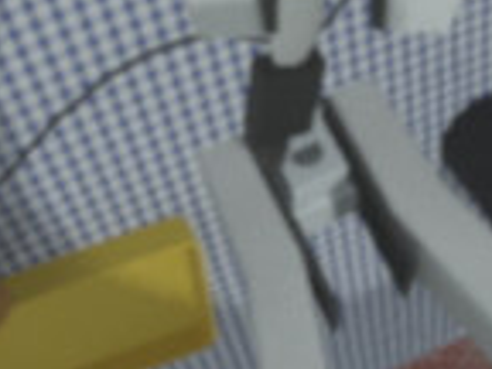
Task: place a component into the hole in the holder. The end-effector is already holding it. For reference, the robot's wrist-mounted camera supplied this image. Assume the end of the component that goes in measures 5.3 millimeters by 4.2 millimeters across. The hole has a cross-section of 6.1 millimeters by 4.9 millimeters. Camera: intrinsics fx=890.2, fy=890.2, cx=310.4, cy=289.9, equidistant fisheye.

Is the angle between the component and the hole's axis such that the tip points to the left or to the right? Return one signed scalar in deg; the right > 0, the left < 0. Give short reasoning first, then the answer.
Tip at (271, 160)
30 mm back along its center line: (293, 41)
If it were straight, that would be at (256, 80)
The difference has a component of 41.9 px to the right
At about 6.74 px/mm, that's 41.9 / 6.74 = 6.2 mm
Its tail end leans asin(6.2 / 30) = 12° that way, so its tip points to the left
Final answer: -12
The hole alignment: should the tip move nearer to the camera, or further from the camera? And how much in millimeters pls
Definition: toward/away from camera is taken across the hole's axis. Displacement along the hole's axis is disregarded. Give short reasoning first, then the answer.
Tip at (271, 160), hole at (306, 152)
Gap along the axis ≈ 0.9 mm
Pushed straight in, it lands at (271, 162)
Its miss has a component of 5.1 px nearer to the camera
Scale that way ≈ 5.12 px/mm
Offset = 5.1 / 5.12 = 1.0 mm
Final answer: 1.0 mm further
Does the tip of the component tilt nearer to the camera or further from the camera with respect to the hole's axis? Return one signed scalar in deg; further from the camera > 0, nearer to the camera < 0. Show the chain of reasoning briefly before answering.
Tip at (271, 160)
30 mm back along its center line: (293, 41)
If it were straight, that would be at (256, 80)
The difference has a component of 38.1 px further from the camera
At about 5.78 px/mm, that's 38.1 / 5.78 = 6.6 mm
Its tail end leans asin(6.6 / 30) = 13° that way, so its tip points nearer to the camera
Final answer: -13
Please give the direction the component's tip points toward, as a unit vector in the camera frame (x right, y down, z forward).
[-0.14, 0.48, 0.86]
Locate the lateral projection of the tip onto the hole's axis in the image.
(306, 150)
